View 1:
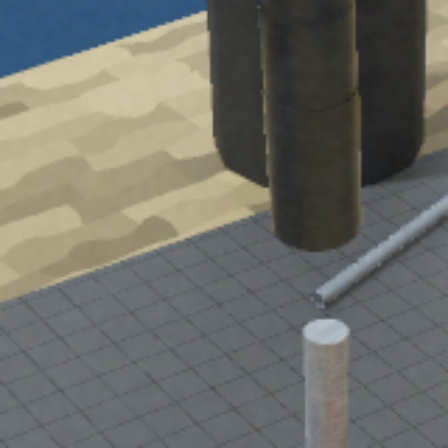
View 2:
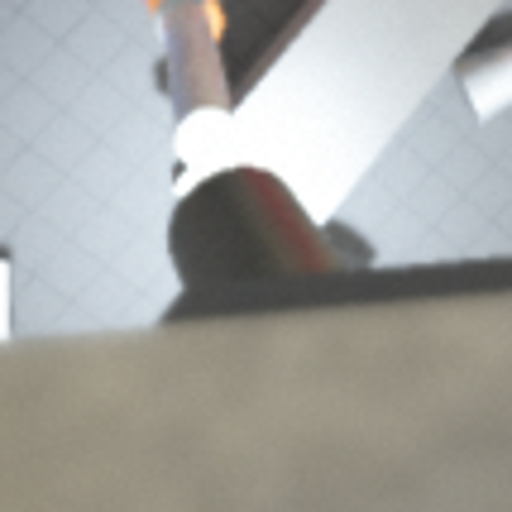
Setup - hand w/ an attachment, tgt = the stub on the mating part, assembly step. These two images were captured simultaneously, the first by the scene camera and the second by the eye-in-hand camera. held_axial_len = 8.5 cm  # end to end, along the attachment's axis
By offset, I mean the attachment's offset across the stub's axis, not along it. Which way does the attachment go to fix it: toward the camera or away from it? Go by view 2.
Toward the camera, 1.0 mm.
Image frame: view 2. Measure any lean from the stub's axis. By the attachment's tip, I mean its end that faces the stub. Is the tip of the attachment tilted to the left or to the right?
The tip is tilted to the left.
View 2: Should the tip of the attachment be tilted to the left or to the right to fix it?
The tip should be tilted to the right.
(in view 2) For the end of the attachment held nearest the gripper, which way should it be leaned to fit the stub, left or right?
left
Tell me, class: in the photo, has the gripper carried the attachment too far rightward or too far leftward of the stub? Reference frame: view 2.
It has carried it too far rightward.
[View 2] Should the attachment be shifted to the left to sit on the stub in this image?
Yes
